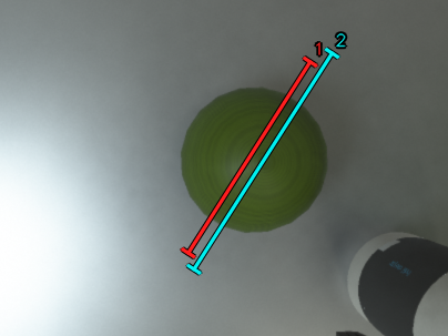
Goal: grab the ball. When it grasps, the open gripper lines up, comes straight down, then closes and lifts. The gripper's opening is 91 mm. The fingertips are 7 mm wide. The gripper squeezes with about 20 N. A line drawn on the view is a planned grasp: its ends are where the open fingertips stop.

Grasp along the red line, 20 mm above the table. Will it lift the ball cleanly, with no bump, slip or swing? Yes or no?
Yes
